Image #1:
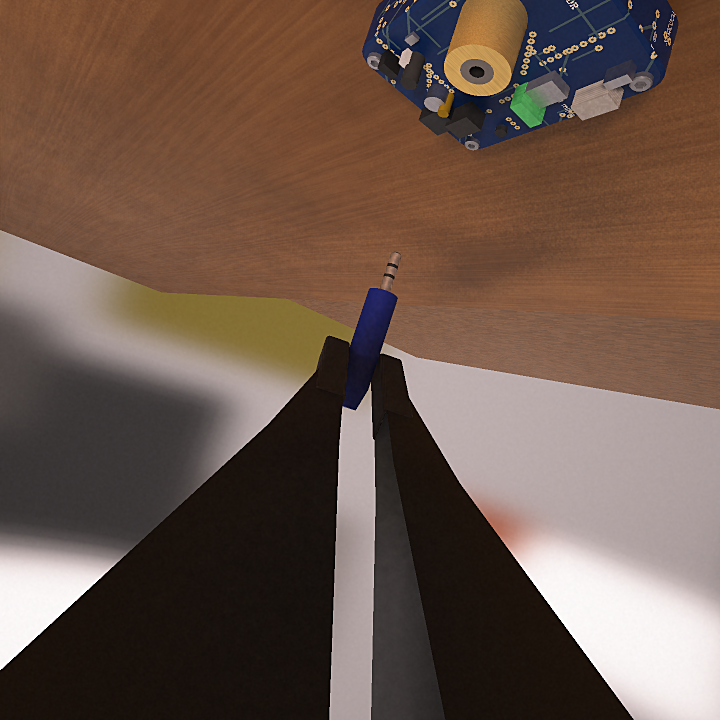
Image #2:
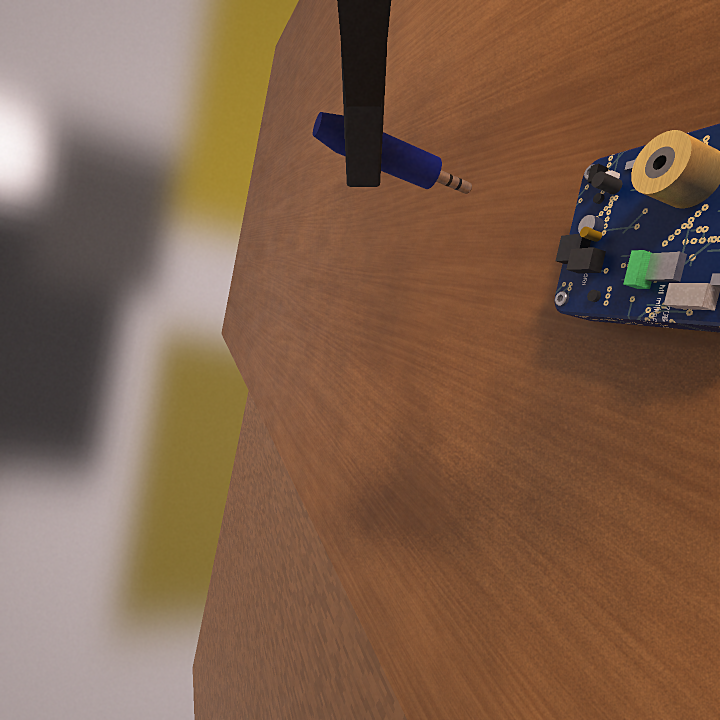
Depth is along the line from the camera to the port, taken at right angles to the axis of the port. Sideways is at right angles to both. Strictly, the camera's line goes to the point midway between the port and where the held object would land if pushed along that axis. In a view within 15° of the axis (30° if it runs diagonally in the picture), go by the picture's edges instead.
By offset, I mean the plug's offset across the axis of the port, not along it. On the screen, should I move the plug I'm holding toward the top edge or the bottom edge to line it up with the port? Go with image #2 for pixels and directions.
top

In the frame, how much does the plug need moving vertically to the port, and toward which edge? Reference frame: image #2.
25 mm, toward the top edge

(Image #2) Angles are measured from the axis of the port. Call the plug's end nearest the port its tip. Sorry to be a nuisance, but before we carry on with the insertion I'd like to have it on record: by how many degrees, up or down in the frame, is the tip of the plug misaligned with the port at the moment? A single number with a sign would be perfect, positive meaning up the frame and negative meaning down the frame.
-3°

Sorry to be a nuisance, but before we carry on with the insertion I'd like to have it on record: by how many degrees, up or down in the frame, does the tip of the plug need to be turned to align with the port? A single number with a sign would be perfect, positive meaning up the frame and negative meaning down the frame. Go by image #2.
+3°

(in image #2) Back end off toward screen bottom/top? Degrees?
Toward screen top, 3°

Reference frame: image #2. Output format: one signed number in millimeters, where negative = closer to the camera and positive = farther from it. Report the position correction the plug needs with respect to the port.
-21
